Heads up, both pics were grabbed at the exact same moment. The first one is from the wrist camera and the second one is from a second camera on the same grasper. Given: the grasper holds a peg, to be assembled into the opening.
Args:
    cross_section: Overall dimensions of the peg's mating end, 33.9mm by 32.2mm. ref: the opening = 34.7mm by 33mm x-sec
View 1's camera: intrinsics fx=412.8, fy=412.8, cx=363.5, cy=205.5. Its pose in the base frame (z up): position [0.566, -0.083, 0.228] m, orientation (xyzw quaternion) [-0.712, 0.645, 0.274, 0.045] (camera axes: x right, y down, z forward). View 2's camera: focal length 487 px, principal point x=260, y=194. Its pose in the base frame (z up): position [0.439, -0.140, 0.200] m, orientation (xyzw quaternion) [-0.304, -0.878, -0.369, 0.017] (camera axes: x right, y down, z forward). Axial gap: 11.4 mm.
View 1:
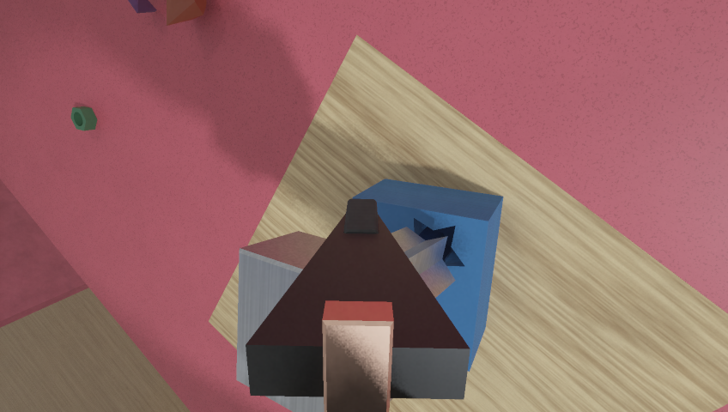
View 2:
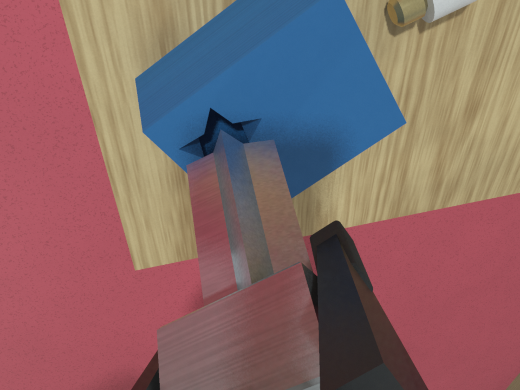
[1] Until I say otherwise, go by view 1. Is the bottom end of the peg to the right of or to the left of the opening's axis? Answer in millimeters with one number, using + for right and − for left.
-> 0
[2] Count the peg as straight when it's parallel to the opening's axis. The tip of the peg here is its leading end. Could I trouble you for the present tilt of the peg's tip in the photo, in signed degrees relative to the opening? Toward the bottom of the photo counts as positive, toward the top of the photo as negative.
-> +8°
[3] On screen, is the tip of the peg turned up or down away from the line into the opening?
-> down
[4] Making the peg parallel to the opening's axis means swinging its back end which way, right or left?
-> Right
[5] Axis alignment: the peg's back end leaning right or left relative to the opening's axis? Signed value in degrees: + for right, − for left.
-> -5
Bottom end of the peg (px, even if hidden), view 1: x=423, y=259
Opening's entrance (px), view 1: x=432, y=248
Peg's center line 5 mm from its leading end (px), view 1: x=419, y=262
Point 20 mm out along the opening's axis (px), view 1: x=418, y=264
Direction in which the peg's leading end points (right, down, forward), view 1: [0.52, -0.14, 0.84]
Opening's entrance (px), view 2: x=224, y=144
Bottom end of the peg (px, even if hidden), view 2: x=233, y=160
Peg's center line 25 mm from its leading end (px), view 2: x=244, y=211
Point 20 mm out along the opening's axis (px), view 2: x=235, y=175
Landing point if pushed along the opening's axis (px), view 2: x=227, y=143
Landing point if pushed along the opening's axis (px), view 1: x=431, y=250
